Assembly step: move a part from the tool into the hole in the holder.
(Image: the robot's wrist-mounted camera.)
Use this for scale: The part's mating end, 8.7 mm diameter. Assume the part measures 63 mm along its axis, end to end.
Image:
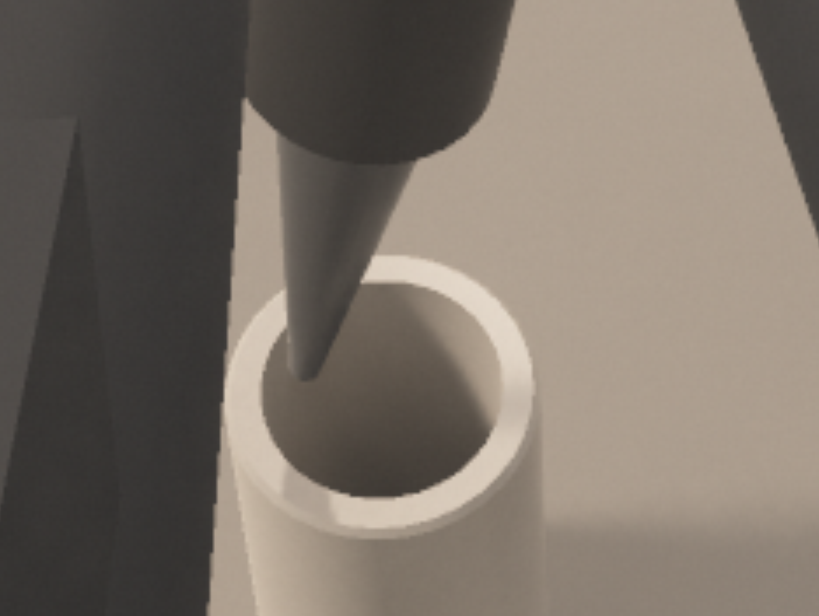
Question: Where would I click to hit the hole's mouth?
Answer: (381, 385)

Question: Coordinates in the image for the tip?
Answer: (304, 366)

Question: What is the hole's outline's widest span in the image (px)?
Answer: 243 px

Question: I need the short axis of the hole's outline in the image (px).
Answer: 216 px

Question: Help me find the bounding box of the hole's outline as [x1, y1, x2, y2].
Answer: [260, 281, 503, 498]

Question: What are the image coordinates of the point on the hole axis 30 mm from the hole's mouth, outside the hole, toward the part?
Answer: (346, 25)

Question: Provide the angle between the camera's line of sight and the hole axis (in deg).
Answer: 33°

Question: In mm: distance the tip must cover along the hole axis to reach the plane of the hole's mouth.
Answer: 3.7 mm

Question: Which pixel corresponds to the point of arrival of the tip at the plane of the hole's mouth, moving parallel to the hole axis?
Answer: (309, 405)

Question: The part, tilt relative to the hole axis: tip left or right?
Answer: Left

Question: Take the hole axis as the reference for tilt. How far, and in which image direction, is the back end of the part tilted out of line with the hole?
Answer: 10° to the right

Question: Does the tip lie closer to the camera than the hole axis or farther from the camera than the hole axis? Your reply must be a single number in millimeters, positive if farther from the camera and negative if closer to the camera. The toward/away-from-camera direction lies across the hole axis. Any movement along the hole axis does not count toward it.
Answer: -0.6

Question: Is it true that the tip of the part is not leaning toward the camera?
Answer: Yes

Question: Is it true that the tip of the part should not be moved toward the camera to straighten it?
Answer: No

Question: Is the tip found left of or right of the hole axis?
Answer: Left

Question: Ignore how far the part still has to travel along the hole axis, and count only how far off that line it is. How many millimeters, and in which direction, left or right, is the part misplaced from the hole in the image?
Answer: 4.1 mm, left
